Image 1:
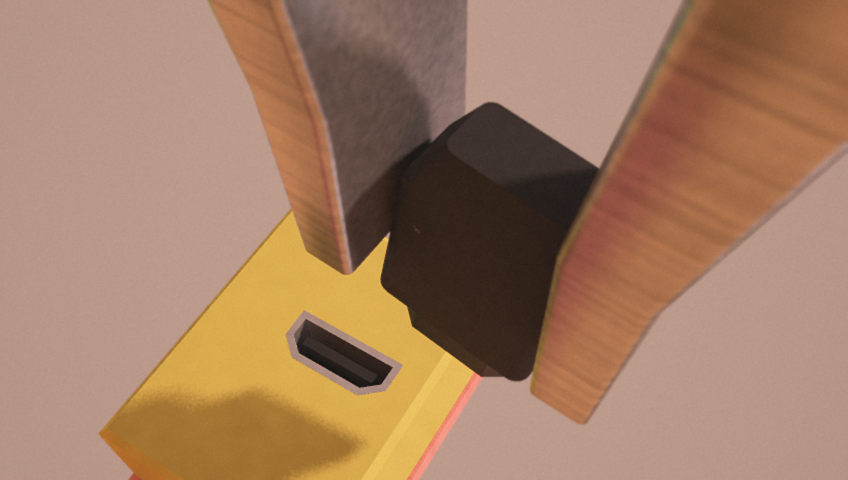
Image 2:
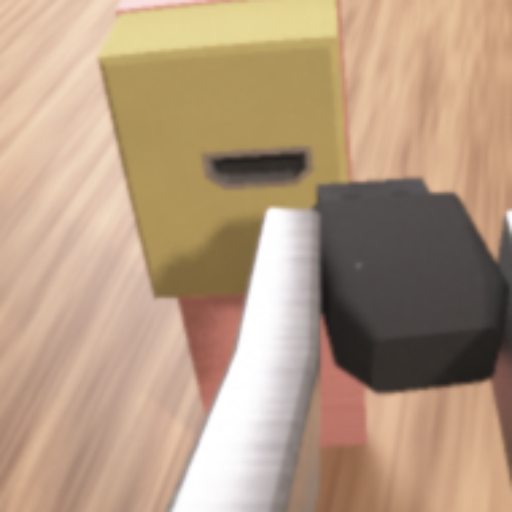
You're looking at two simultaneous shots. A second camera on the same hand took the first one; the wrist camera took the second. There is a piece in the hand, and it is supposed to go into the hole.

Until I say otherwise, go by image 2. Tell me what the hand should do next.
Tilt the piece's back end 9 degrees left and 4 degrees away from the camera, pivoting on its tip. Twist it 4 degrees counterclockwise, as seen from its back end. Move the piece 15.4 mm left and 5.4 mm away from the camera. Then slide it straight in.
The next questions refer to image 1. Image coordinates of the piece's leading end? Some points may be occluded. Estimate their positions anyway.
(456, 338)
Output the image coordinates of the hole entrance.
(338, 356)
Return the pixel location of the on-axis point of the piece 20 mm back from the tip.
(494, 249)
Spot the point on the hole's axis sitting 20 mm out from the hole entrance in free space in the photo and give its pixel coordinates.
(319, 277)
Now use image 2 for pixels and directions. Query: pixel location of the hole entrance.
(258, 168)
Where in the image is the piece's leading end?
(368, 194)
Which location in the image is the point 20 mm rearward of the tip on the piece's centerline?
(404, 282)
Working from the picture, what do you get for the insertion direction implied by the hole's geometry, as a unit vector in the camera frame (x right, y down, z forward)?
[0.01, -0.64, 0.77]
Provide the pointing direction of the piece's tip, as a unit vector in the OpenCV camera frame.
[-0.15, -0.57, 0.81]
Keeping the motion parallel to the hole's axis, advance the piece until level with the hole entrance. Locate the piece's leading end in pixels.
(364, 139)
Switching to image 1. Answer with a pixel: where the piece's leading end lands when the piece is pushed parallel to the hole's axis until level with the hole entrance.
(456, 390)
